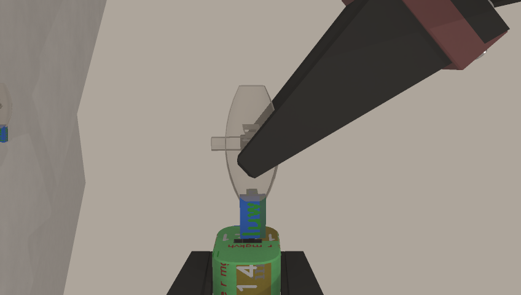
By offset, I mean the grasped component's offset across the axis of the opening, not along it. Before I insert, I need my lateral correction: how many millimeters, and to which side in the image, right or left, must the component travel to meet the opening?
1.6 mm, left
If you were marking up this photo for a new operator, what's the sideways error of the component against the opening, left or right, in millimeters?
Right, 1.6 mm
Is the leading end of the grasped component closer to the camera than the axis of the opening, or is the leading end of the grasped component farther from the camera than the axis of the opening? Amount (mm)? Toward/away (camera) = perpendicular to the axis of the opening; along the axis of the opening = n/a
Closer, 0.7 mm
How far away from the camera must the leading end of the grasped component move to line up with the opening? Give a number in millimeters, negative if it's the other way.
0.7
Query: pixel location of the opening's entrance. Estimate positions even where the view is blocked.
x=248, y=237
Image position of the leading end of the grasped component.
x=252, y=233
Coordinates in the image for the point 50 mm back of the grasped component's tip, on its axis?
x=251, y=102
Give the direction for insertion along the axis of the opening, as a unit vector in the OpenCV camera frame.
[0.00, 0.98, 0.19]
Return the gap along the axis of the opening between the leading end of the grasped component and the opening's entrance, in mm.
1.7 mm
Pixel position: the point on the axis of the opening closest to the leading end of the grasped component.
x=248, y=233
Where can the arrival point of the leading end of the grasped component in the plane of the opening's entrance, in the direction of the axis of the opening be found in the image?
x=252, y=238
